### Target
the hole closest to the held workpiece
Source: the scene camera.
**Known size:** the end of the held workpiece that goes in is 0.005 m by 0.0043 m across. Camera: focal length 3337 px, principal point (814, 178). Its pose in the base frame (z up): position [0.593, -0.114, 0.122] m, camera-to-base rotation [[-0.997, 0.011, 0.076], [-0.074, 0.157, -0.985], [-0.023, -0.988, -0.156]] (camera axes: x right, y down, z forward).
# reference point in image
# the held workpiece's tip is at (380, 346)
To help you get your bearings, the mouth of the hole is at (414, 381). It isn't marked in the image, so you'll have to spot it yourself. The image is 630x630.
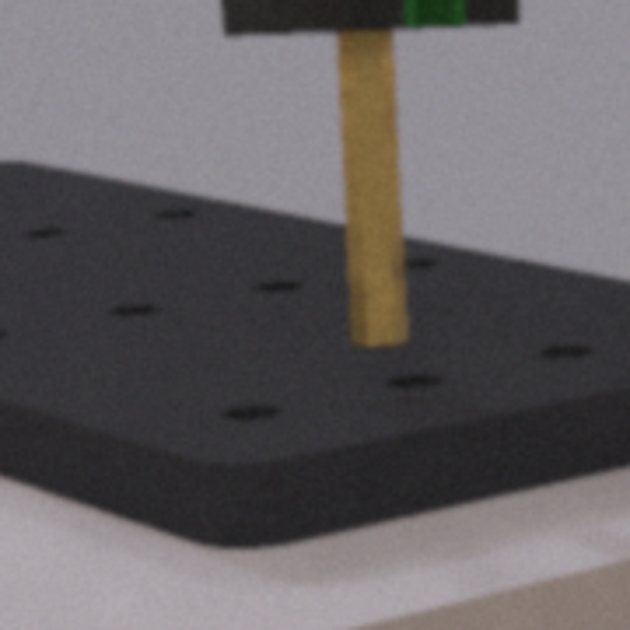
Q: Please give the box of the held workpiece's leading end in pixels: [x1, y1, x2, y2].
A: [353, 343, 406, 349]

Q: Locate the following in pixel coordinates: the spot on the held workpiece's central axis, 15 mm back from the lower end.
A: (372, 178)

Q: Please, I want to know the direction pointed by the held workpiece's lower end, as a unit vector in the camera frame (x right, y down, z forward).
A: [0.04, 1.00, 0.05]

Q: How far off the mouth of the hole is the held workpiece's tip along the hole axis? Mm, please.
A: 3.6 mm

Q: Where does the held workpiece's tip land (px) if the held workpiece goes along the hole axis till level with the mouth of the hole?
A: (382, 385)

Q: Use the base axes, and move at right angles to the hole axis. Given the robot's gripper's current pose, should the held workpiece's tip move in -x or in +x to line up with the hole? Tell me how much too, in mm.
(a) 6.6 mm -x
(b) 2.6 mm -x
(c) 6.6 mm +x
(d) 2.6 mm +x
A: b

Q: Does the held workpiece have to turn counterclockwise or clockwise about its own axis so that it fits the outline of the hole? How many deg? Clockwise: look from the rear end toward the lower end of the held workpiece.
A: Can't tell exactly from this view: somewhere between 14° clockwise and 15° counterclockwise. I'd look again from closer, or from another side.

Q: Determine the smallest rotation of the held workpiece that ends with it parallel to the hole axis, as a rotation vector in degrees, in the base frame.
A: [-6, -2, 0]

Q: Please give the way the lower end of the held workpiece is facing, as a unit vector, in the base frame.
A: [-0.03, 0.10, -0.99]

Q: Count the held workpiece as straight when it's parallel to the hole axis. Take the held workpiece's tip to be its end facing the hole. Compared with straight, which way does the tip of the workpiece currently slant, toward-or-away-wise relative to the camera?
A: Toward the camera

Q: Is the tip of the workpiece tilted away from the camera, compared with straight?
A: No

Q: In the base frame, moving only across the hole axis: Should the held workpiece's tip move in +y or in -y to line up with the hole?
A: -y
